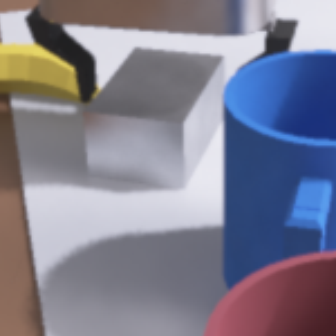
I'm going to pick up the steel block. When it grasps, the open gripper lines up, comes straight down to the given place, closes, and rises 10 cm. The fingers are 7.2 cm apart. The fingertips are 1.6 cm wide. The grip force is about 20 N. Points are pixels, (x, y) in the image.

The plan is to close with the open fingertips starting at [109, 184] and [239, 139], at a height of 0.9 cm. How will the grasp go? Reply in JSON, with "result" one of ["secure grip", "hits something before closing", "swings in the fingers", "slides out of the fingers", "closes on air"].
{"result": "slides out of the fingers"}
